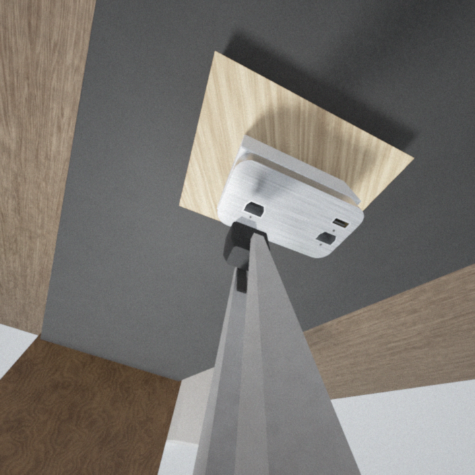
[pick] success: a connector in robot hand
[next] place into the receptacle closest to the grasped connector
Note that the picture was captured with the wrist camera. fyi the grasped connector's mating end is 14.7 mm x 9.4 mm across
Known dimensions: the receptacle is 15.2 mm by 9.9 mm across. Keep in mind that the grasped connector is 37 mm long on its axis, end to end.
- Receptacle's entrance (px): (254, 209)
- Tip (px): (246, 224)
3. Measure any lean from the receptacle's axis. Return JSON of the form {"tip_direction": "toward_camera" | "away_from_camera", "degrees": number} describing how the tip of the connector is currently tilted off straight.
{"tip_direction": "away_from_camera", "degrees": 6.3}
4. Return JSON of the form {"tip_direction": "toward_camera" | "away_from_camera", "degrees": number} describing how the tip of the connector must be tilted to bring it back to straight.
{"tip_direction": "toward_camera", "degrees": 6.3}
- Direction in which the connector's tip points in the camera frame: [0.04, -0.54, 0.84]
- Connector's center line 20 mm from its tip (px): (246, 241)
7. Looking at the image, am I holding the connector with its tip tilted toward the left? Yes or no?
Yes
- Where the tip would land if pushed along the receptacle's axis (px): (247, 206)
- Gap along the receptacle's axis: 24.8 mm
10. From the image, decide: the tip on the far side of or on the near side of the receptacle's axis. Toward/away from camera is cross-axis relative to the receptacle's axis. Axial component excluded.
Near side
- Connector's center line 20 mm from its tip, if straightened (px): (244, 244)
